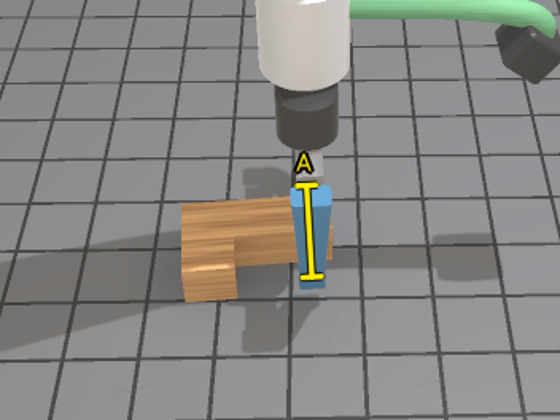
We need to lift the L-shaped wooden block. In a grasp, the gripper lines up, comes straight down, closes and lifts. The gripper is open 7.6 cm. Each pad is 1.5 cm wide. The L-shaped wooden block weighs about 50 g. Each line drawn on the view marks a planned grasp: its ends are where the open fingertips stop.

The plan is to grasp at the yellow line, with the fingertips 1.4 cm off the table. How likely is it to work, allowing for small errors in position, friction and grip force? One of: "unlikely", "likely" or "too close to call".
likely
